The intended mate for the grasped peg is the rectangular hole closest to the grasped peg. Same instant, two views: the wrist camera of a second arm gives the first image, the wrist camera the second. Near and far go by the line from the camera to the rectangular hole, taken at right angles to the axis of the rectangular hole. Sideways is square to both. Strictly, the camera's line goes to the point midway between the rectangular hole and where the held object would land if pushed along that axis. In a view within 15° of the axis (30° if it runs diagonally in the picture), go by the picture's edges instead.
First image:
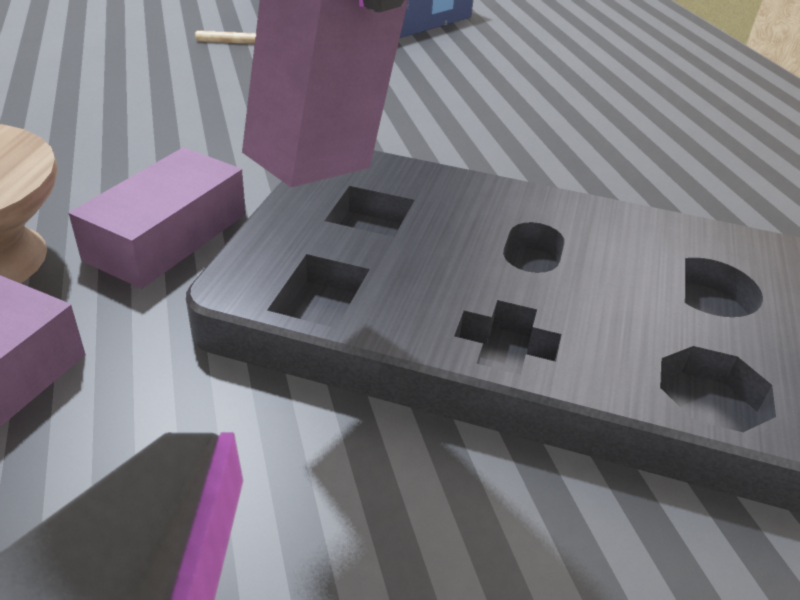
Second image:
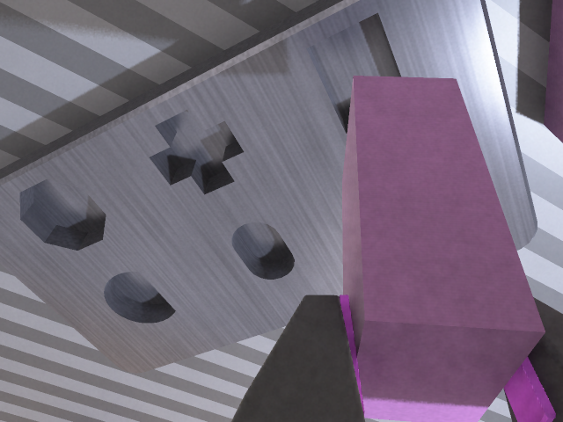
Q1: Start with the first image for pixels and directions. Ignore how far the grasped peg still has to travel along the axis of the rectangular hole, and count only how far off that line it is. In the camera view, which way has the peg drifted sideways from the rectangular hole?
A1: To the left
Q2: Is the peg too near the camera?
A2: Yes
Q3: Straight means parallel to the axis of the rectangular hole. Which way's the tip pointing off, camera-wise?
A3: Toward the camera.
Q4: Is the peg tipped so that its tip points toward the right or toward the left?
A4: Its tip points toward the left.
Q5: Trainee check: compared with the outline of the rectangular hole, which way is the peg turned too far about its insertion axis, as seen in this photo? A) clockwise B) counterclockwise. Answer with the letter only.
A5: A
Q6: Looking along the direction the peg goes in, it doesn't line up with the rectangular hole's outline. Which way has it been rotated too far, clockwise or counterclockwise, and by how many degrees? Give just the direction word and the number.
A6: clockwise 26.6
